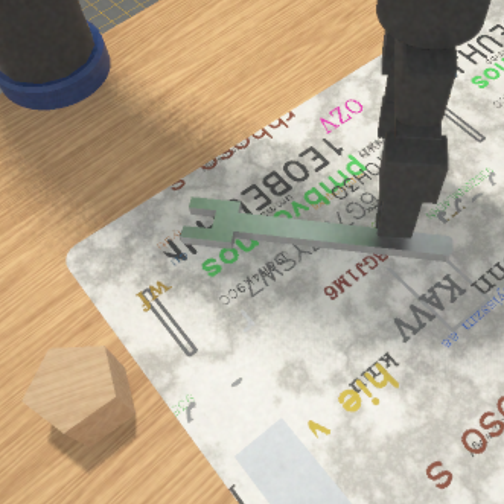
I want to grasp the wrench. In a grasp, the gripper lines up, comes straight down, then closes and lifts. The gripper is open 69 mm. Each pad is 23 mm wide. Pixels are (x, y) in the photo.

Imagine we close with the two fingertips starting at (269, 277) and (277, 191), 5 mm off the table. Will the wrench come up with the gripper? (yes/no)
yes
